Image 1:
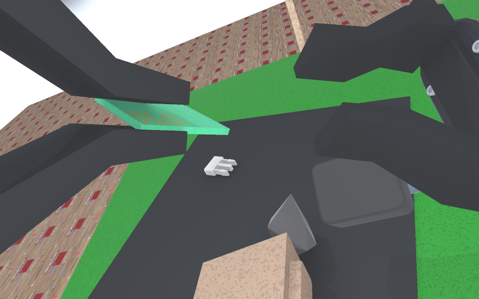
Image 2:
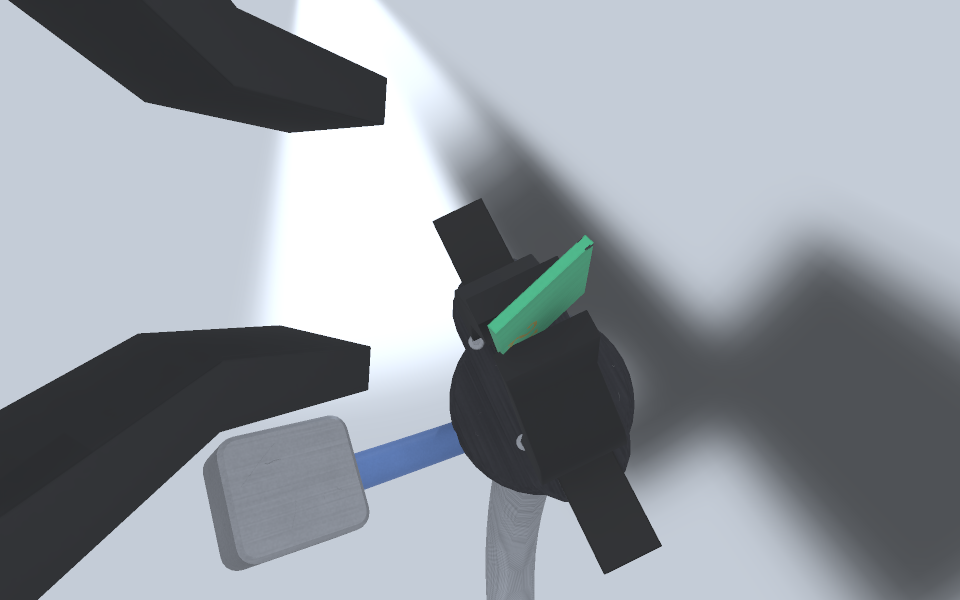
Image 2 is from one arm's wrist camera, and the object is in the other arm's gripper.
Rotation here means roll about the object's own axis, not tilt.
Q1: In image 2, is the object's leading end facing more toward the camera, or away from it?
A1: toward

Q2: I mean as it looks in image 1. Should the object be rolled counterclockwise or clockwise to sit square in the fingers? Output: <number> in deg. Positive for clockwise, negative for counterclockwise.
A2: -18
